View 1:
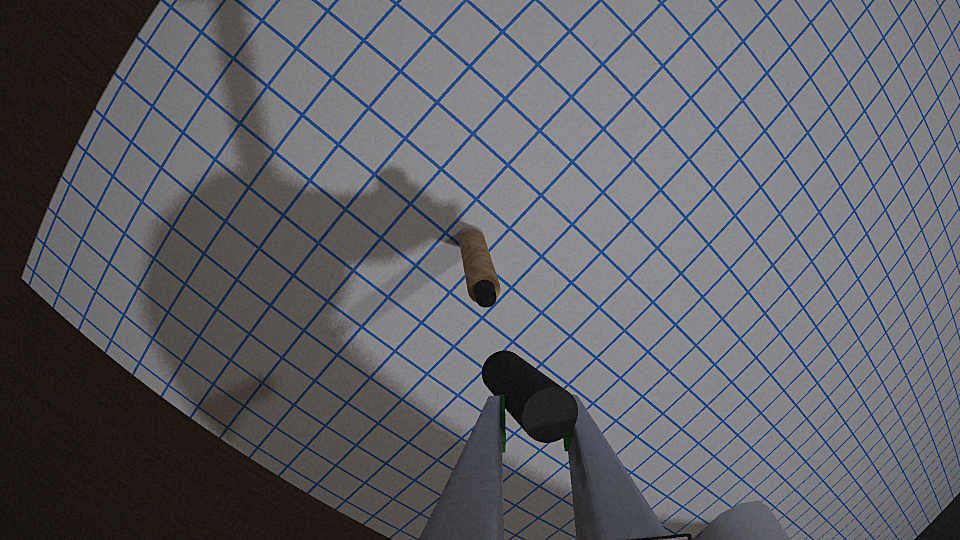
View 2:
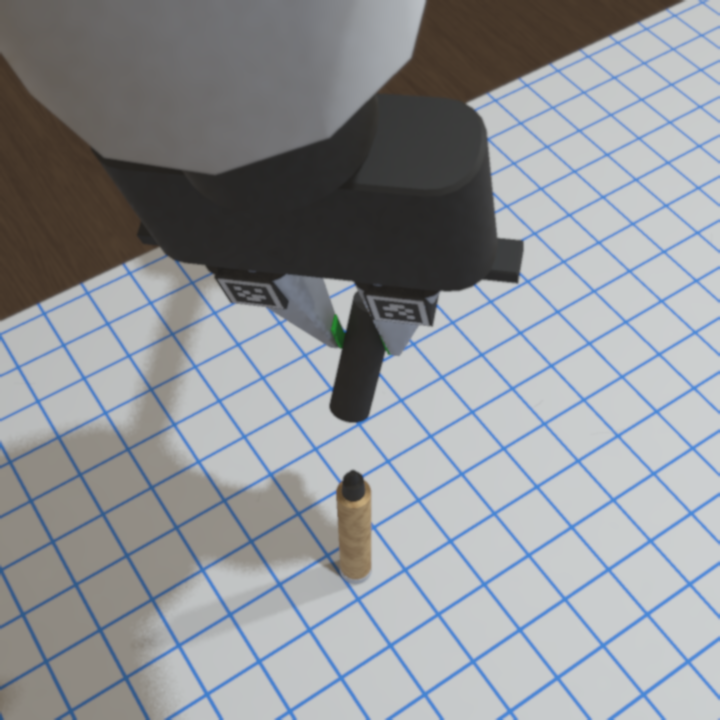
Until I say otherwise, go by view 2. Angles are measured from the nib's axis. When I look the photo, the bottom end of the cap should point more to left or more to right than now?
right
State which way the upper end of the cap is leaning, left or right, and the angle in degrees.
Right, 12 degrees
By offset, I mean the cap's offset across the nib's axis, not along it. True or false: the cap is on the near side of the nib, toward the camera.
True
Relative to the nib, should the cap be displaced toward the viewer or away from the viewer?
Away from the viewer
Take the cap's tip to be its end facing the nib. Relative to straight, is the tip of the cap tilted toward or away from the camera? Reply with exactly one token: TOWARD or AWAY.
TOWARD
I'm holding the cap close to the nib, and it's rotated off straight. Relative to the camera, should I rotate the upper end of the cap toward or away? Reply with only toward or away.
toward
